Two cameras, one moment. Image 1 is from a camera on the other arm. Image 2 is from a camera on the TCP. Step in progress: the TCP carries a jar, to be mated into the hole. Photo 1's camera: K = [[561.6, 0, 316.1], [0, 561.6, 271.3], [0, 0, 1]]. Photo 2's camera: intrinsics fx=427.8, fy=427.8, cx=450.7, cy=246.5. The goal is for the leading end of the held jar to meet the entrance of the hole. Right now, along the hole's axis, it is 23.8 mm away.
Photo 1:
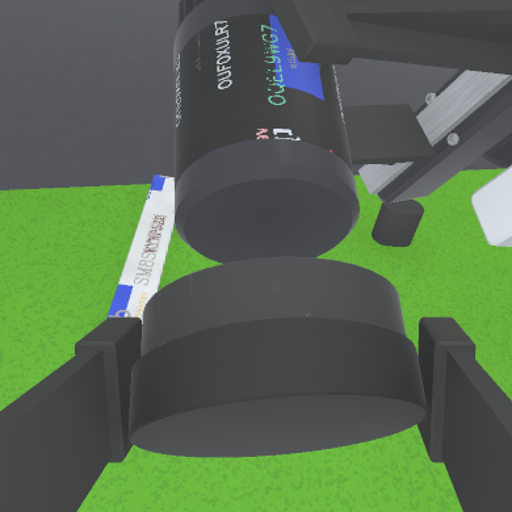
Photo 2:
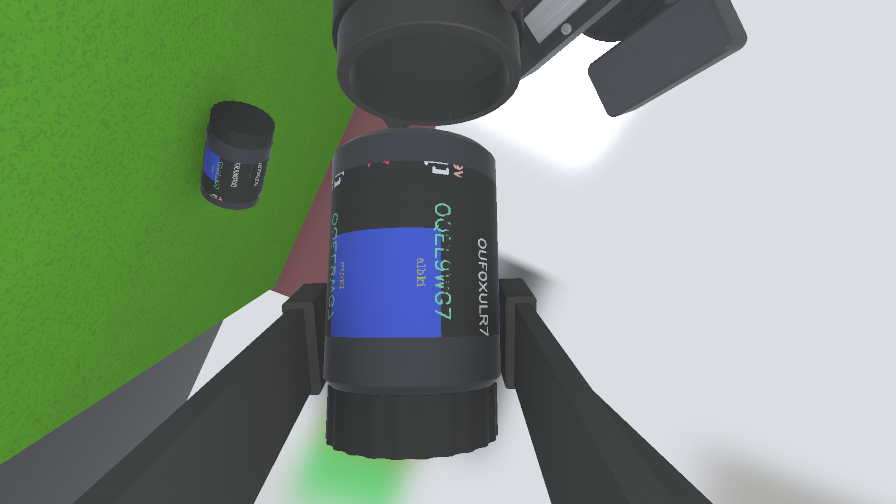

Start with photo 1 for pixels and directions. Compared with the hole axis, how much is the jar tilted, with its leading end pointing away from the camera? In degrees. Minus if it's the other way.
-1

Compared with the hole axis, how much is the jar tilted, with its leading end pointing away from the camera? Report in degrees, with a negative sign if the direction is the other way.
-1

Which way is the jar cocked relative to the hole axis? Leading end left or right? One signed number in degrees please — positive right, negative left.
1

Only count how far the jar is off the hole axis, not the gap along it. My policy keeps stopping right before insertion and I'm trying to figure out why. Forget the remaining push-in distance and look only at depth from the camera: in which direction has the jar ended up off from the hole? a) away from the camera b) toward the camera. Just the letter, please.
a

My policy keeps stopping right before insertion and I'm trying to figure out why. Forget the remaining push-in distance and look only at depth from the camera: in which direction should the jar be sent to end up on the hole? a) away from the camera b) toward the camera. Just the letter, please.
b
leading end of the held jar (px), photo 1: (269, 229)
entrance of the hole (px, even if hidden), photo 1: (273, 315)
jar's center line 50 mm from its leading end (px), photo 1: (255, 74)
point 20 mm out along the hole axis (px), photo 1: (268, 232)
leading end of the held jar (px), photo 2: (415, 159)
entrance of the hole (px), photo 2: (429, 85)
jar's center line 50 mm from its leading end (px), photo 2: (413, 347)
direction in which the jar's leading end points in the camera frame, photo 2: [-0.01, -0.99, 0.17]
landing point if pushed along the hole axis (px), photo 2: (414, 79)
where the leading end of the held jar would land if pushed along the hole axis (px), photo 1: (276, 323)

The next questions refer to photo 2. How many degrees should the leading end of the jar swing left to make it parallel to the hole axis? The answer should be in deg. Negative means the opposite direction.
1

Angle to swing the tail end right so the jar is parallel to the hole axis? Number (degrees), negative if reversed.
1

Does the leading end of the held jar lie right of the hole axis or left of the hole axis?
left

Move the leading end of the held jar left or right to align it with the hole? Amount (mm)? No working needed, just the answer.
right, 4 mm
